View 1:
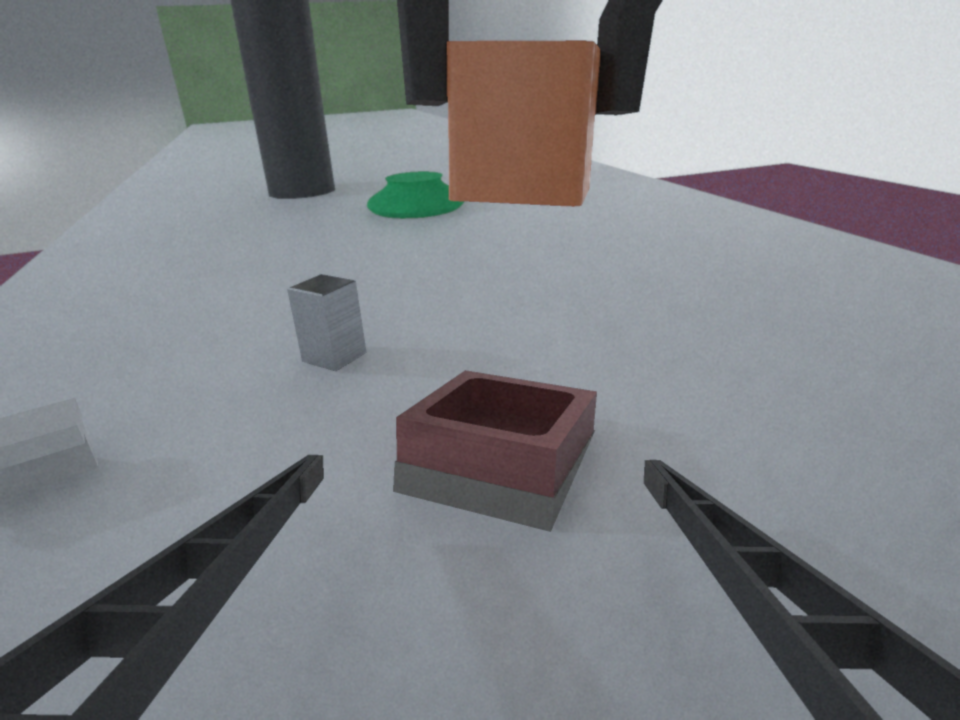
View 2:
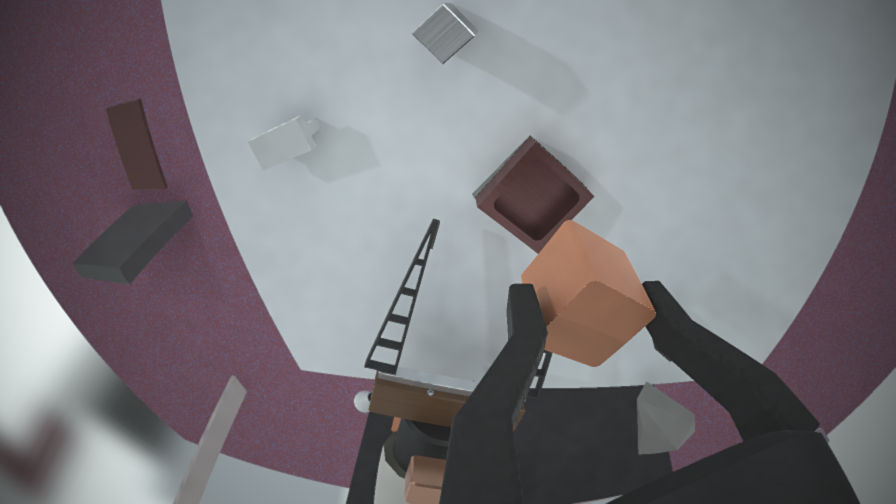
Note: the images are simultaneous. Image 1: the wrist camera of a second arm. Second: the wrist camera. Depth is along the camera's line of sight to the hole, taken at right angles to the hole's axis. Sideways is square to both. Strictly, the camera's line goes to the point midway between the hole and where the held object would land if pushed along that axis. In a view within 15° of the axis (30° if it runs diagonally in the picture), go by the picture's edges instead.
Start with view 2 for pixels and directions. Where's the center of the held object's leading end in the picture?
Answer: (574, 265)

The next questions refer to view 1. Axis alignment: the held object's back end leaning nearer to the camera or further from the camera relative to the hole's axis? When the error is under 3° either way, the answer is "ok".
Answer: nearer

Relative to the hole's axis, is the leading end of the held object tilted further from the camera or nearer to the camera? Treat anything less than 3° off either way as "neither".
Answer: further

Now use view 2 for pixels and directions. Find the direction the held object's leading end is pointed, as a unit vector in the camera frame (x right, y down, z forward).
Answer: [0.04, -0.59, 0.81]

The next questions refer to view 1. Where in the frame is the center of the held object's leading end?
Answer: (523, 193)

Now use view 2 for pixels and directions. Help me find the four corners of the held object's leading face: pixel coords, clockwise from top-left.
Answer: (567, 217), (627, 253), (578, 305), (518, 278)

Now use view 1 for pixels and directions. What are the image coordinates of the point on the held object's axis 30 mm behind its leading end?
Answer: (527, 72)

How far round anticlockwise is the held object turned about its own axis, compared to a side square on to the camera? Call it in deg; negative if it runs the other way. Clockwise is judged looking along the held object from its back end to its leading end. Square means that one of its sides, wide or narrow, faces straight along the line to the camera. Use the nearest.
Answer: -9

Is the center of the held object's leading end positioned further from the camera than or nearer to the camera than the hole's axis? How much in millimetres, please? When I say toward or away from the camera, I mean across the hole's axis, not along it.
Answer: nearer, 2 mm

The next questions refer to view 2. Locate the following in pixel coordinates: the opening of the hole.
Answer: (537, 201)

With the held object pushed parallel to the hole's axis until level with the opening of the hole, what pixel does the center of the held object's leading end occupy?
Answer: (541, 206)

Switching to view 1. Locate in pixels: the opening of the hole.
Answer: (503, 403)

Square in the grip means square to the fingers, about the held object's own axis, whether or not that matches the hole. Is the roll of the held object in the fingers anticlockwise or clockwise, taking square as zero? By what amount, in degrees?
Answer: clockwise, 28°

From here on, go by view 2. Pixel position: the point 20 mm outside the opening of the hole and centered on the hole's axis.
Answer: (546, 216)

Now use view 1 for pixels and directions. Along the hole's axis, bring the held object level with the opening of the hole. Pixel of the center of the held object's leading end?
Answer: (513, 406)

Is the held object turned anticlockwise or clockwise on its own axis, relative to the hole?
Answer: anticlockwise

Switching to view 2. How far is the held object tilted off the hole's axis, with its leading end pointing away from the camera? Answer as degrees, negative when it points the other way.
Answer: -4

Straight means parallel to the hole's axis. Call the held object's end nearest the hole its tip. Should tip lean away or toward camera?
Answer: away
